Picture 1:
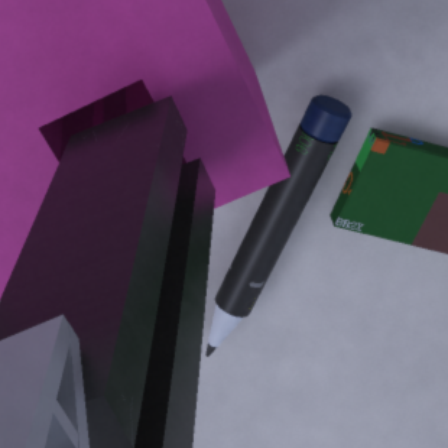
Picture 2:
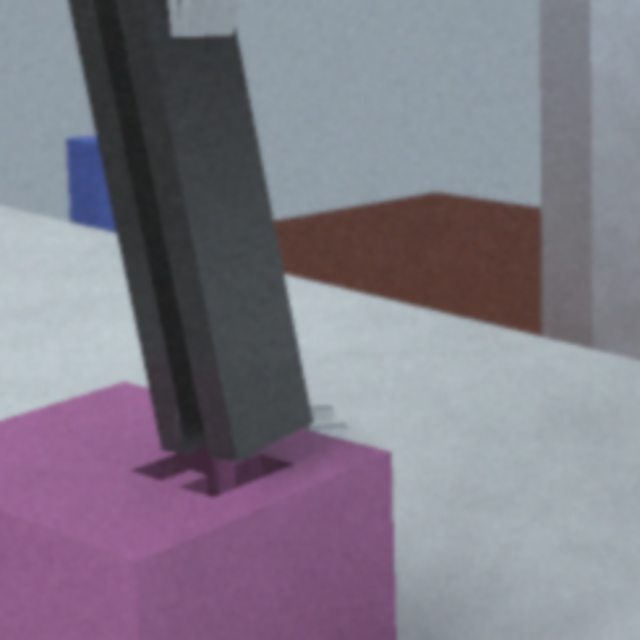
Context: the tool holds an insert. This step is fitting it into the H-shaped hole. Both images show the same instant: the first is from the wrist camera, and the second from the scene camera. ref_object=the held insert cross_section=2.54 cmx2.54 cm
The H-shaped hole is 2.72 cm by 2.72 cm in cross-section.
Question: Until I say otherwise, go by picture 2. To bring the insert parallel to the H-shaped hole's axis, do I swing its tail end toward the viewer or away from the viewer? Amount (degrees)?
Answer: Toward, 1°

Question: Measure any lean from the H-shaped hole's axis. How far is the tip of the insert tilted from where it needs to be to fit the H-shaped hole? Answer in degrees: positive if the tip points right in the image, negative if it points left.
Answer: +9°

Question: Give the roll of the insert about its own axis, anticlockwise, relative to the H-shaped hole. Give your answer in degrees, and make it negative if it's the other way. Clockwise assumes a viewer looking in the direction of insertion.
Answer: -1

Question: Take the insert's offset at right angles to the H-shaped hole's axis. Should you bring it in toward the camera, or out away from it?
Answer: In toward the camera

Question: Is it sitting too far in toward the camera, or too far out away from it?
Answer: Too far out away from it
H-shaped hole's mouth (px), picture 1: [115, 150]
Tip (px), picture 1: [143, 163]
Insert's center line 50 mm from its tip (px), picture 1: [115, 272]
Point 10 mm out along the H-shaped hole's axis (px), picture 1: [116, 170]
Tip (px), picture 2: [237, 436]
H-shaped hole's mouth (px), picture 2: [212, 467]
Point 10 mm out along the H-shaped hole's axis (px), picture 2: [210, 425]
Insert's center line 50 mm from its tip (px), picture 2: [195, 227]
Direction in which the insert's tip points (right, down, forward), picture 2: [0.20, 0.97, 0.11]
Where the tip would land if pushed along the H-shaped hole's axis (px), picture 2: [238, 463]
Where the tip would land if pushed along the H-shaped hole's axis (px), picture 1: [142, 150]
